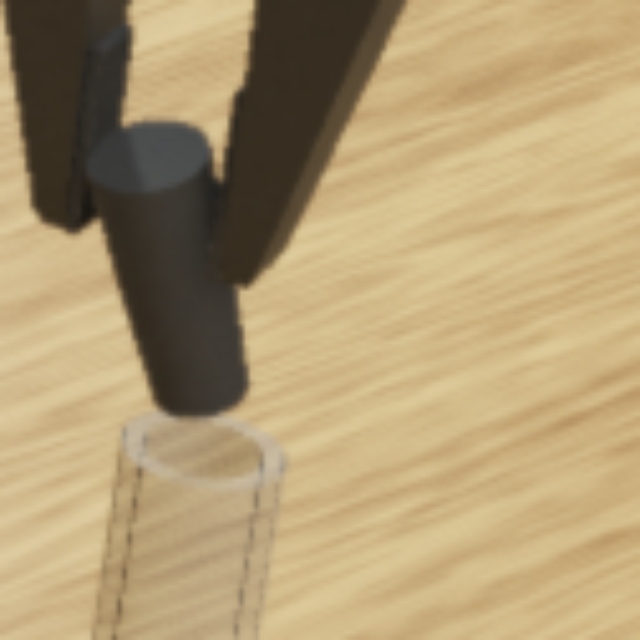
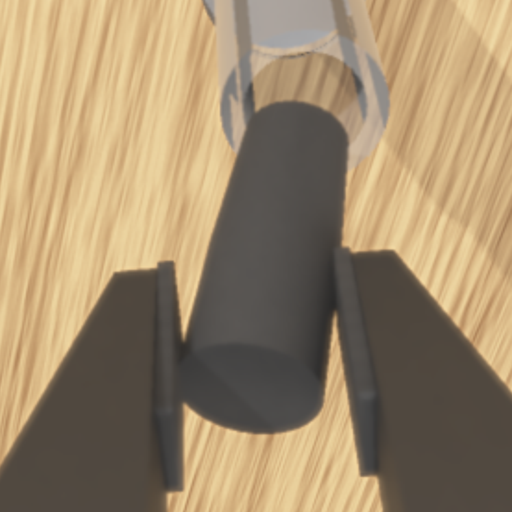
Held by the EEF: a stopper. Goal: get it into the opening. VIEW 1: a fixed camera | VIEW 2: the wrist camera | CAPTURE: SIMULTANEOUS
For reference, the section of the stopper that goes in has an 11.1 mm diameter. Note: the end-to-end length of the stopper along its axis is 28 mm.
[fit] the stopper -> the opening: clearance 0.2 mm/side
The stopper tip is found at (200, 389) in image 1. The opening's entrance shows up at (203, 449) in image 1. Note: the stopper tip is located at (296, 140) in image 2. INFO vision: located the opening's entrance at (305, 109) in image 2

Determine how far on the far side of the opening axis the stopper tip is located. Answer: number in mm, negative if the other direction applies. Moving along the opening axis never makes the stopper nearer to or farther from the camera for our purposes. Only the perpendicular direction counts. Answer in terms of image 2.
0
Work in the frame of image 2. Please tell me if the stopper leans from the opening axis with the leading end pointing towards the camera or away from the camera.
Towards
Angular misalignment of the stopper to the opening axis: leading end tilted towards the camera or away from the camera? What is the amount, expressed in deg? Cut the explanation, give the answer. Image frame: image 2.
Towards, 15°
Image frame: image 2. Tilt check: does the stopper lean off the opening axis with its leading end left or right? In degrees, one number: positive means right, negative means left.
+13
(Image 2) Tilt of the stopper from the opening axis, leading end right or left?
Right
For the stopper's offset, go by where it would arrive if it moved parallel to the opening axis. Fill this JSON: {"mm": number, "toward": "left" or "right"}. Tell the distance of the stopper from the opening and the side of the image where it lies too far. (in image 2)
{"mm": 1, "toward": "left"}
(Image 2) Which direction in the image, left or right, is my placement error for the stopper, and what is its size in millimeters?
Left, 1 mm
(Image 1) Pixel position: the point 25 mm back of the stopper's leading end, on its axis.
(153, 179)
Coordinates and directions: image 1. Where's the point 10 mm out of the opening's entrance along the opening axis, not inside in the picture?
(217, 357)
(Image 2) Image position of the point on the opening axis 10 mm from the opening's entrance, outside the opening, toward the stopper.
(313, 161)
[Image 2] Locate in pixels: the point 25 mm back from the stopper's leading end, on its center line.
(254, 362)
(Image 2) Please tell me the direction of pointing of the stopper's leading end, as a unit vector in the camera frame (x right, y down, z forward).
[0.14, -0.78, 0.61]
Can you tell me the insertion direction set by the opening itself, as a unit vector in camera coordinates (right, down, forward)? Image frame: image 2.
[-0.05, -0.58, 0.81]
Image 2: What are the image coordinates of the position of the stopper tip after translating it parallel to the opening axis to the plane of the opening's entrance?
(292, 109)
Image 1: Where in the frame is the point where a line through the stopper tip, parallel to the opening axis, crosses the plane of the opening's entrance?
(192, 444)
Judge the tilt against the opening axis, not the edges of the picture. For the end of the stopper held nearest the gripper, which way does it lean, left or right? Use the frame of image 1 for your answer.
left
